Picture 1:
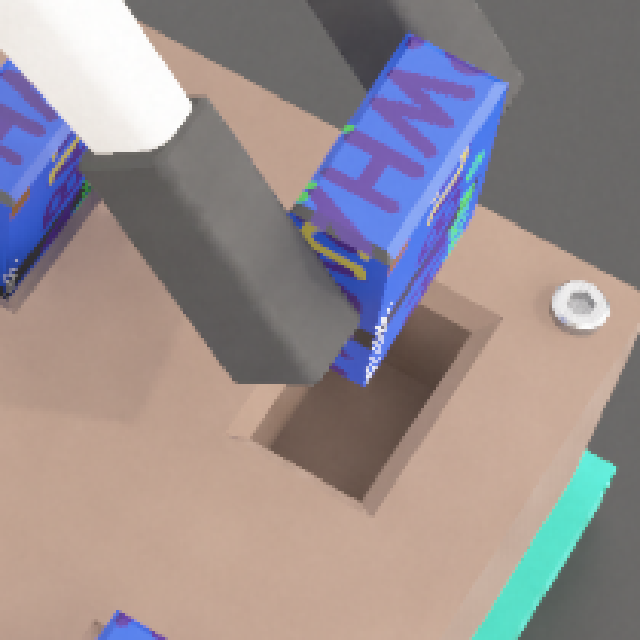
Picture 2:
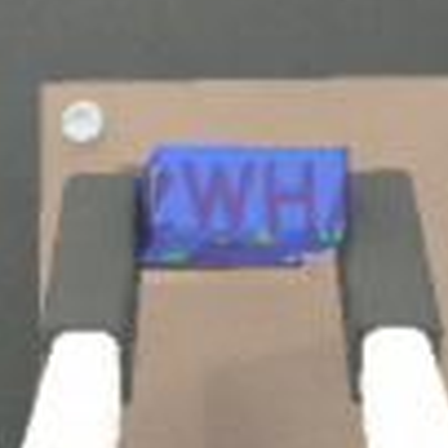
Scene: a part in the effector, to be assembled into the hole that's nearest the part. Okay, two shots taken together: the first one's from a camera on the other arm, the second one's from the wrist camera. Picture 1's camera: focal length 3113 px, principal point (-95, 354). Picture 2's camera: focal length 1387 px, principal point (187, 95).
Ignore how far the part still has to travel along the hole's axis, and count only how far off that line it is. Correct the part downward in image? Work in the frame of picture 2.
No
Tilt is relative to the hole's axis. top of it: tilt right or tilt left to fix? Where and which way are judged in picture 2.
left
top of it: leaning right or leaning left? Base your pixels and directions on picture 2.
right
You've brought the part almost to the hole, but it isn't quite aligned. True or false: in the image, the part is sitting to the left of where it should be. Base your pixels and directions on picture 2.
False
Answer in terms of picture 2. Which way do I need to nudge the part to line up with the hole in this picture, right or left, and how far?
Left, 1 mm
